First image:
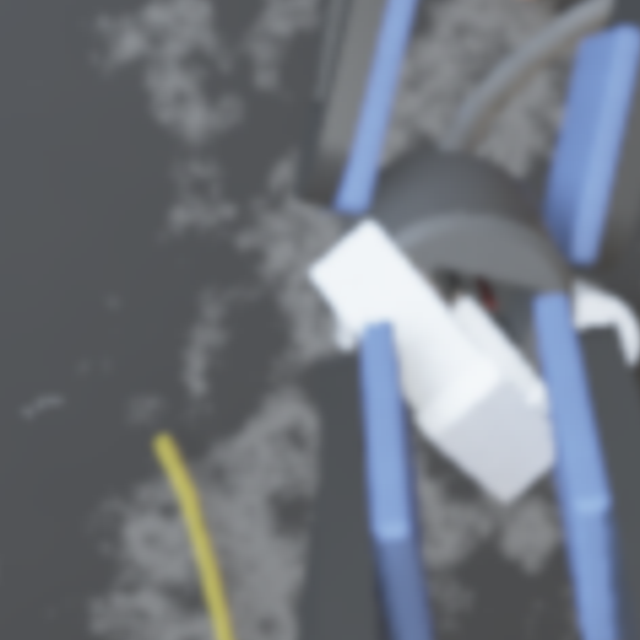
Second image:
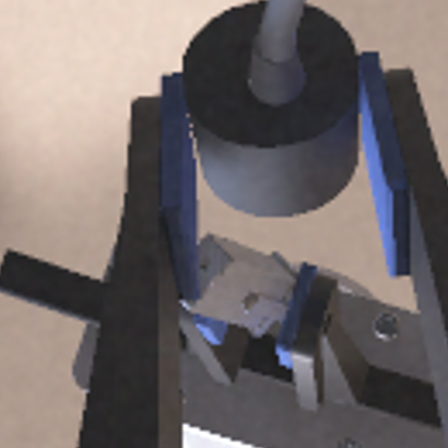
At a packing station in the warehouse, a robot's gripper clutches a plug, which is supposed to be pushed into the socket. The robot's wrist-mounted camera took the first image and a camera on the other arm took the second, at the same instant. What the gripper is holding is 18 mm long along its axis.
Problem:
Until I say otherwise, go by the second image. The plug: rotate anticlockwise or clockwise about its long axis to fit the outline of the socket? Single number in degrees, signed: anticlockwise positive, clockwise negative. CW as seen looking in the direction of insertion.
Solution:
36

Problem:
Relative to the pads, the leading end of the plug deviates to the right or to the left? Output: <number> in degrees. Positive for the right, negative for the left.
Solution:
-24

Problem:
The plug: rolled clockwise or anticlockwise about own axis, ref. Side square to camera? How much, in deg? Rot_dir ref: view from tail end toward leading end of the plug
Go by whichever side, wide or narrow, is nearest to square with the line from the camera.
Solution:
anticlockwise, 25°

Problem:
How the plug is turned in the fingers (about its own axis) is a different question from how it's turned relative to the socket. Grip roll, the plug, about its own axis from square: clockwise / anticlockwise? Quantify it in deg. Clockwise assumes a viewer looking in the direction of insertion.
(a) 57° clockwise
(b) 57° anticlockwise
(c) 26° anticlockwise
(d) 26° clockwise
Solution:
c

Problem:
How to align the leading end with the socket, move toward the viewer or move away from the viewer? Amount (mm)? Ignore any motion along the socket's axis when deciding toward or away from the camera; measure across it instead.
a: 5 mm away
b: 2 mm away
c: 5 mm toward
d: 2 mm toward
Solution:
a

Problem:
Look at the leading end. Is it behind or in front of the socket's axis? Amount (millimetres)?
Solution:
in front, 5 mm

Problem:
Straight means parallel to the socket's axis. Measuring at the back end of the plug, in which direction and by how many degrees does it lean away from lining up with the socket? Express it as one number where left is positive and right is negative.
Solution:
-26°

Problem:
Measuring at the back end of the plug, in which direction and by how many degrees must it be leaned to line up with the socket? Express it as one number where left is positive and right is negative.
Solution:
+26°

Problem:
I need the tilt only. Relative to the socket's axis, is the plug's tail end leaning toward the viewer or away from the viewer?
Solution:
away

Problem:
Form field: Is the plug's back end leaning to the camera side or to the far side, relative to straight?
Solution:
The back end leans 7° to the far side.
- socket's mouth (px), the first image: x=478, y=310
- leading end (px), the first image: x=369, y=274
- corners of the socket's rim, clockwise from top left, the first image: x=434, y=264, x=542, y=289, x=521, y=354, x=413, y=330
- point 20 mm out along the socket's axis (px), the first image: x=520, y=430
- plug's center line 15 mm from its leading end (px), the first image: x=480, y=412
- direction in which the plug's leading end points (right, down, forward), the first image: [-0.51, -0.58, 0.63]
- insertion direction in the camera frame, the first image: [-0.18, -0.41, 0.90]
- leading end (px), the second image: x=197, y=271
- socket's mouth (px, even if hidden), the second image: x=285, y=159
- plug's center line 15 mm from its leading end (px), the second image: x=259, y=291
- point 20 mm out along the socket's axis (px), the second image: x=293, y=236
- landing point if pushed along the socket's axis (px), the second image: x=183, y=221
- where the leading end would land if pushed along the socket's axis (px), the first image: x=353, y=204

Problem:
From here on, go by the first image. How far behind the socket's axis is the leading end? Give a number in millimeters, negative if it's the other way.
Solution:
-11

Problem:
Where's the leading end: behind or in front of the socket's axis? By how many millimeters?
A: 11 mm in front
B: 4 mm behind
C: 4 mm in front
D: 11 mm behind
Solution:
A

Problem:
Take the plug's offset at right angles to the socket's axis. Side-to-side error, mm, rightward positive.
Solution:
-7 mm

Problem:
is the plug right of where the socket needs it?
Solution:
no
